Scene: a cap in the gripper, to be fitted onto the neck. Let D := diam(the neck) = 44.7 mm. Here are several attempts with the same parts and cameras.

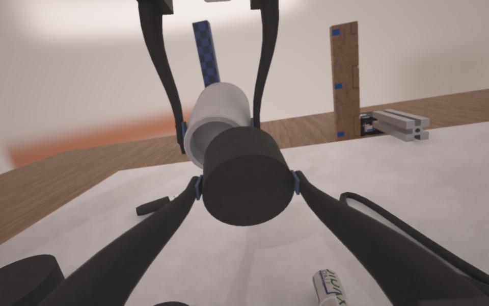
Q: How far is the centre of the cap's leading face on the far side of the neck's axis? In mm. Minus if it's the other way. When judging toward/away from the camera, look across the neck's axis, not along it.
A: 4

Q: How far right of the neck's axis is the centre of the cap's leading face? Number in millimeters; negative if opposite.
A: 17

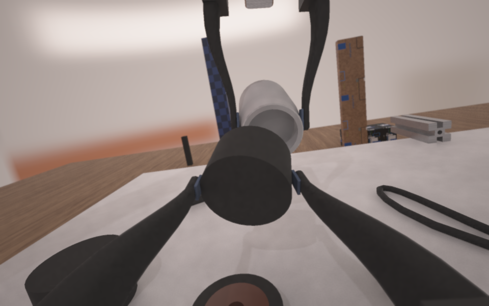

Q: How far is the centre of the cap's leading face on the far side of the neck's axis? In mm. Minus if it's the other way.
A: 5

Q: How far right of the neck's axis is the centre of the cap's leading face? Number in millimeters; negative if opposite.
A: -16

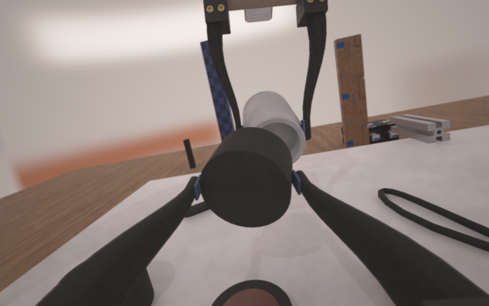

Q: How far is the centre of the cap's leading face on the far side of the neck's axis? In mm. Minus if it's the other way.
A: -6

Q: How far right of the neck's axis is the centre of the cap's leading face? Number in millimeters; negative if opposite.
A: -18

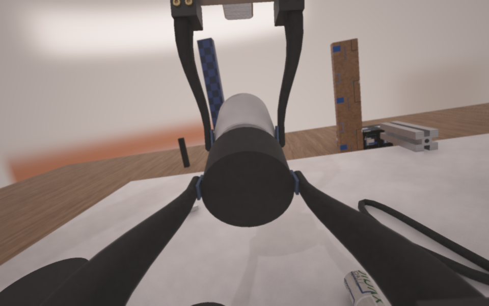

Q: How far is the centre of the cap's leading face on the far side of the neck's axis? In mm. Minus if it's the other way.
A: 0

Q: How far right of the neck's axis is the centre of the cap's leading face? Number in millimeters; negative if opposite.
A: 0

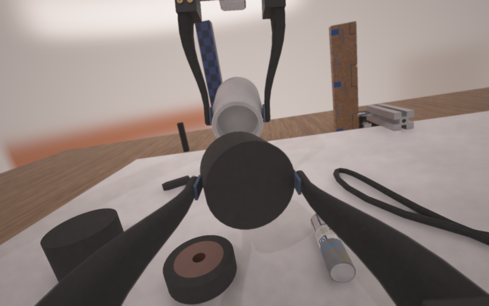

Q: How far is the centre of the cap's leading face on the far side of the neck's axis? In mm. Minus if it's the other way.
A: 3

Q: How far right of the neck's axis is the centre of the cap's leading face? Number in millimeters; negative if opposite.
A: 0

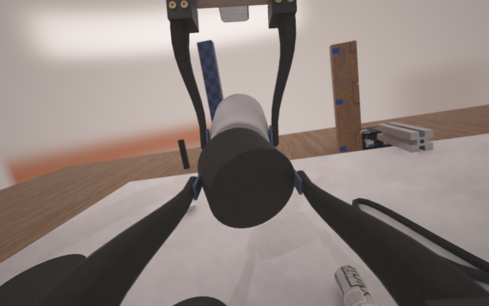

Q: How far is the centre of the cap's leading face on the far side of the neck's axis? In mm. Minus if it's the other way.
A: 0

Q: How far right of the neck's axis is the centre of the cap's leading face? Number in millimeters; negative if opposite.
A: -3

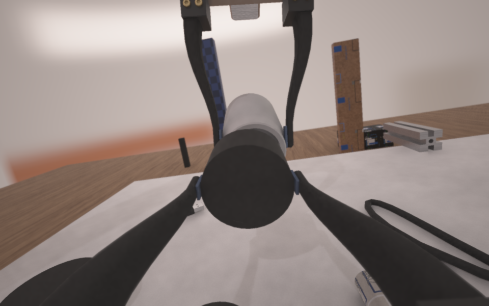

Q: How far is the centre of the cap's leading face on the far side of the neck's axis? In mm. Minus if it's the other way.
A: 2

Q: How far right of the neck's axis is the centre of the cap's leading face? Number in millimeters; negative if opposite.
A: -6

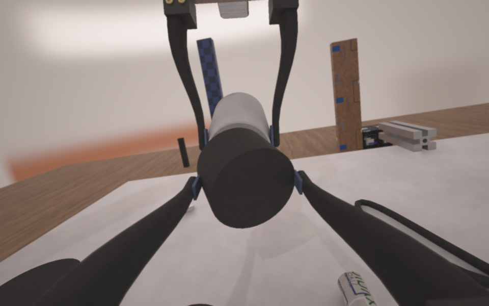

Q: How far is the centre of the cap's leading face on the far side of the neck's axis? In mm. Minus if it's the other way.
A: 2

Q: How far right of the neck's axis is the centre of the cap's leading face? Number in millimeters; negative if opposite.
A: -3
